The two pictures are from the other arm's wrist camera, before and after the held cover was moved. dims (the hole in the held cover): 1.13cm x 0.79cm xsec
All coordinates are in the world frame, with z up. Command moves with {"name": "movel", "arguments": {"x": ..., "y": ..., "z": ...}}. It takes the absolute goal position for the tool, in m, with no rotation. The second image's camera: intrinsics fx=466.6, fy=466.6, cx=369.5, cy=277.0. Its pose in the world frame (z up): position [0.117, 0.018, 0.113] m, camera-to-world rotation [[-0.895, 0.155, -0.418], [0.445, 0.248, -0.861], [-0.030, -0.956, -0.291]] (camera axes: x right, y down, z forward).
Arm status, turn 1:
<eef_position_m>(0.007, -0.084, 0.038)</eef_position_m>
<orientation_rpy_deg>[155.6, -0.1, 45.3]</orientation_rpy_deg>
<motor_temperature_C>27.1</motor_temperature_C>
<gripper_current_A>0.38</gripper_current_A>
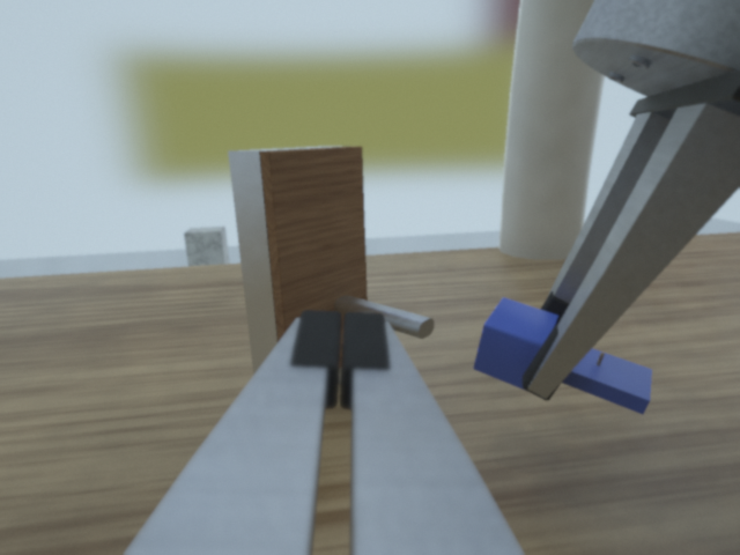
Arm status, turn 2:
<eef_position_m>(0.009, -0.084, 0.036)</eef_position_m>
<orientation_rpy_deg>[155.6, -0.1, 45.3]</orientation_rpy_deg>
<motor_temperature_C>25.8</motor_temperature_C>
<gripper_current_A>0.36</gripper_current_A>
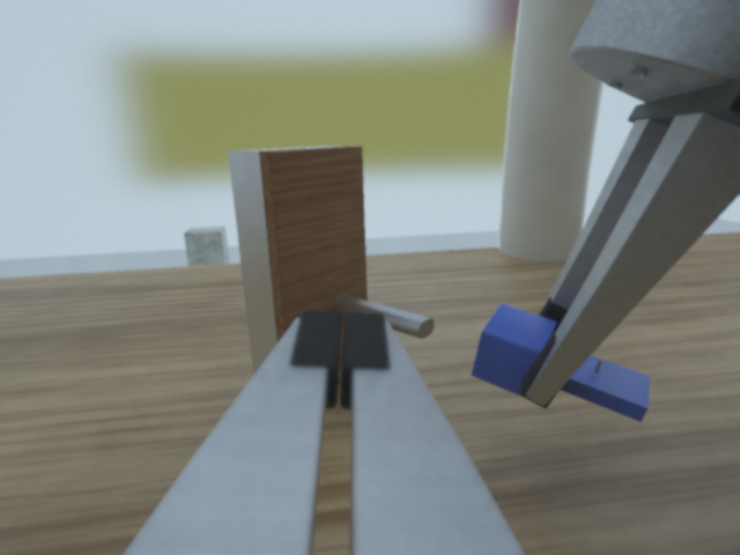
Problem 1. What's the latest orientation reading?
[155.6, -0.1, 45.3]
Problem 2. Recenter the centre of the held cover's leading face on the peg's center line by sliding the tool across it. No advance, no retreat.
{"name": "movel", "arguments": {"x": 0.008, "y": -0.084, "z": 0.033}}
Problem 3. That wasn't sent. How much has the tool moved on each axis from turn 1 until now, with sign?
(0.002, 0.000, -0.002)
